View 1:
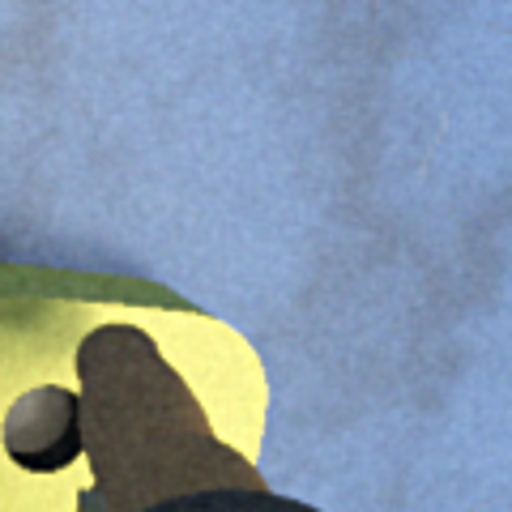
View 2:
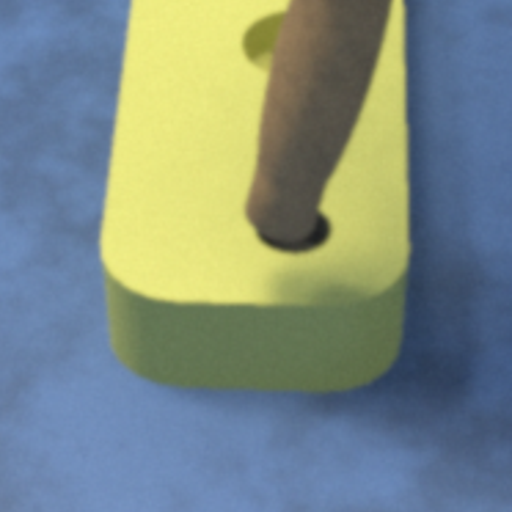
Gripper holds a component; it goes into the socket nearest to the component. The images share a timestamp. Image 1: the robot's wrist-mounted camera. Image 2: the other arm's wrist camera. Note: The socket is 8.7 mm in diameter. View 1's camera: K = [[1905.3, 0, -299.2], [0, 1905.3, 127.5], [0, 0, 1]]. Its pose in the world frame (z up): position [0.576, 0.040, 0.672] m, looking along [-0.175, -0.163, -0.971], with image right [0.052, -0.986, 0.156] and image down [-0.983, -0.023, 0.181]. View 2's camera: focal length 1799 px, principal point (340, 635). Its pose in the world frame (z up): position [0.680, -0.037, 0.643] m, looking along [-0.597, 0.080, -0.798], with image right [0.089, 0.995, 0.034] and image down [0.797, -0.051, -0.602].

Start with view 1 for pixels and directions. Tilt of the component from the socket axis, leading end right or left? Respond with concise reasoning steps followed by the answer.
Leading end at (117, 361)
30 mm back along its center line: (169, 497)
If it were straight, that would be at (264, 481)
The difference has a component of 89.6 px left
At about 12.62 px/mm, that's 89.6 / 12.62 = 7.1 mm
Its back end leans asin(7.1 / 30) = 14° that way, so its leading end points right
=> right
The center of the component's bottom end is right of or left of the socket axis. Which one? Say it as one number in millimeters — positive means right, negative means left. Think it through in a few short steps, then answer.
Leading end at (117, 361), socket at (47, 429)
Gap along the axis ≈ 9.6 mm
Pushed straight in, it lands at (80, 331)
Its miss has a component of 30.1 px right
Scale that way ≈ 10.04 px/mm
Offset = 30.1 / 10.04 = 3.0 mm
=> 3.0
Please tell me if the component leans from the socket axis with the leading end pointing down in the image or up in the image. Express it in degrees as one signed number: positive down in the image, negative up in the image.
-2
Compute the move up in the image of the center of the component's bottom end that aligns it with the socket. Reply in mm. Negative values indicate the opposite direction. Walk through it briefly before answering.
Leading end at (117, 361), socket at (47, 429)
Gap along the axis ≈ 9.6 mm
Pushed straight in, it lands at (80, 331)
Its miss has a component of 97.2 px up in the image
Scale that way ≈ 10.04 px/mm
Offset = 97.2 / 10.04 = 9.7 mm
=> -9.7
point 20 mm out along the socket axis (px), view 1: (124, 507)
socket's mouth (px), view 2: (293, 228)
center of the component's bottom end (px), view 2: (278, 219)
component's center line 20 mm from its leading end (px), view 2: (325, 58)
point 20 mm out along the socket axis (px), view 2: (295, 81)
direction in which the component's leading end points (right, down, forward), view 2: [-0.26, 0.64, 0.72]
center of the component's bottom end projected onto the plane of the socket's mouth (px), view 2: (277, 286)
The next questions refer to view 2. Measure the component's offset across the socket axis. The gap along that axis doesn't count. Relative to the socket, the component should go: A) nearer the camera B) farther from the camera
B
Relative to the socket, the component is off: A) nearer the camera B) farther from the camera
A
